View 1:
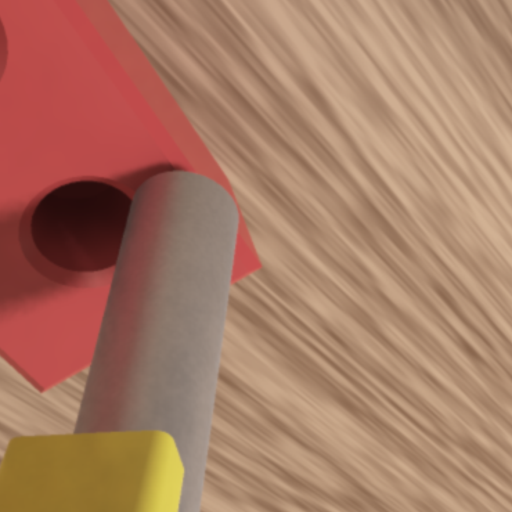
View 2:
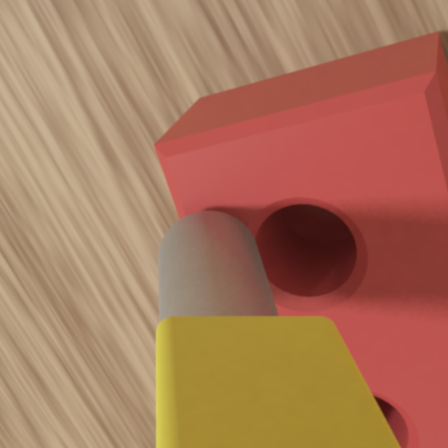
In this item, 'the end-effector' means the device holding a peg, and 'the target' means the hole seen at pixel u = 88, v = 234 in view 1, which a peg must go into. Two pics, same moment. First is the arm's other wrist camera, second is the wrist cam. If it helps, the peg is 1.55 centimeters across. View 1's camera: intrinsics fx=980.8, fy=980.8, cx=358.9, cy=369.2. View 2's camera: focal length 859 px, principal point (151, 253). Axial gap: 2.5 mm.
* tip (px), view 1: (185, 214)
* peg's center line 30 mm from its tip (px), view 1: (156, 366)
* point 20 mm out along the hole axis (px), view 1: (102, 317)
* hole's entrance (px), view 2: (303, 256)
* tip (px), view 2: (207, 257)
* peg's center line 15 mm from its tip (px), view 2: (214, 298)
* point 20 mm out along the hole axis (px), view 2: (280, 319)
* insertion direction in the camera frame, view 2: [0.30, -0.41, 0.86]
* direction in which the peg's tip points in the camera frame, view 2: [0.00, -0.37, 0.93]
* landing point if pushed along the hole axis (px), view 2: (211, 251)
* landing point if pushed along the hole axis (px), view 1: (182, 205)
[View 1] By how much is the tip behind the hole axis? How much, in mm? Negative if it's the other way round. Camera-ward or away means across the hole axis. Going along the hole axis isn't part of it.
-1.6
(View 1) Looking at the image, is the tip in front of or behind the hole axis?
in front
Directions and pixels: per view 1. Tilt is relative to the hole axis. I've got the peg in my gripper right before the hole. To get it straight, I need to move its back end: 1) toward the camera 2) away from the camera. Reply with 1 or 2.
1
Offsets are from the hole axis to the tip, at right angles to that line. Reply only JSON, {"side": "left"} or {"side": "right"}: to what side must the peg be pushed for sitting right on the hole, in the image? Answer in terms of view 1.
{"side": "left"}
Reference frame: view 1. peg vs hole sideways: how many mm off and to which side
14.2 mm, right
